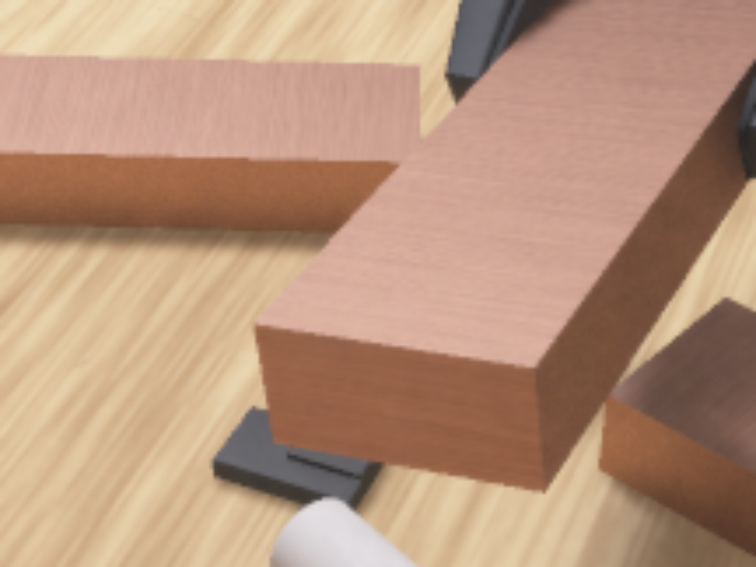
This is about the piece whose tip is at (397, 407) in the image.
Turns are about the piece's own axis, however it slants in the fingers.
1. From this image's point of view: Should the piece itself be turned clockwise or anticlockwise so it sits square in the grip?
clockwise

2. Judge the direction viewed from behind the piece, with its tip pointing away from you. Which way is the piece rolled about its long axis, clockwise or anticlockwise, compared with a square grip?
clockwise

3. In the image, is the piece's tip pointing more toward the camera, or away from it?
toward
